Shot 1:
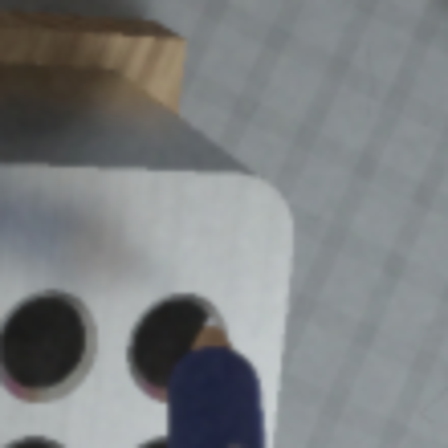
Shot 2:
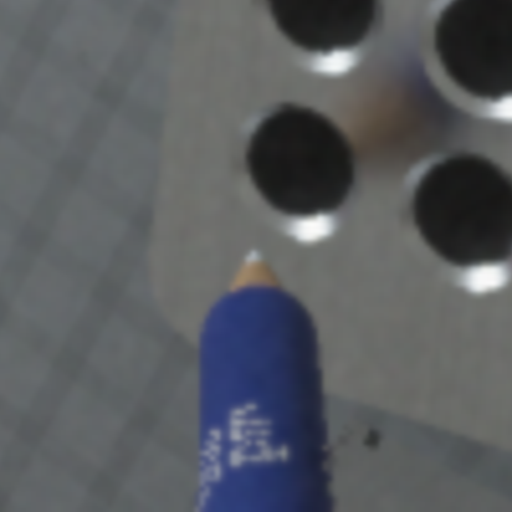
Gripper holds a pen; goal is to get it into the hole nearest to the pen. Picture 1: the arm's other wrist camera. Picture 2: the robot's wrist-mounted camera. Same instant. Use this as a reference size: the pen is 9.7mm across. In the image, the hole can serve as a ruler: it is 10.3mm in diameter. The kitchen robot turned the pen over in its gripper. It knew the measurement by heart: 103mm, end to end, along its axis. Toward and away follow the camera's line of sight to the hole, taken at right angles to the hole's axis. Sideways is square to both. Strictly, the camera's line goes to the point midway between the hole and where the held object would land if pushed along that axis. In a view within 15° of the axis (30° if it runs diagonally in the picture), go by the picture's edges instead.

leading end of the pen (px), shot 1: x=212, y=322
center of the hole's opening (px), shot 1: x=178, y=348
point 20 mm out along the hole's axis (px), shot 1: x=240, y=418
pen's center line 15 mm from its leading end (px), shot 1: x=214, y=384
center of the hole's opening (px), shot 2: x=295, y=170
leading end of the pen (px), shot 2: x=255, y=255
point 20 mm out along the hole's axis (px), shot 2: x=225, y=272
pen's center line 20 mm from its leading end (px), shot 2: x=260, y=362
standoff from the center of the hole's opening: 6.9 mm
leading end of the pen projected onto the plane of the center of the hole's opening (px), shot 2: x=278, y=221
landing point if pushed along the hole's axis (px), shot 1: x=191, y=301
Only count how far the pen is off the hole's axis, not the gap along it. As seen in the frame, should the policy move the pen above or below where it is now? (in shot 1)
Below
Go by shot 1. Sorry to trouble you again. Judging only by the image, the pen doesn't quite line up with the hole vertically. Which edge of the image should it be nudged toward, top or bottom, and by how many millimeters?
Bottom, 5.1 mm
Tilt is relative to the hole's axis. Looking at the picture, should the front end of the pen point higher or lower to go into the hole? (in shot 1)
lower
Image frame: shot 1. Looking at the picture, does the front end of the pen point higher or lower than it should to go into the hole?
higher
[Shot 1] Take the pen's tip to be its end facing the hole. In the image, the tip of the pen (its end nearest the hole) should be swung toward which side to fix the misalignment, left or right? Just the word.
left
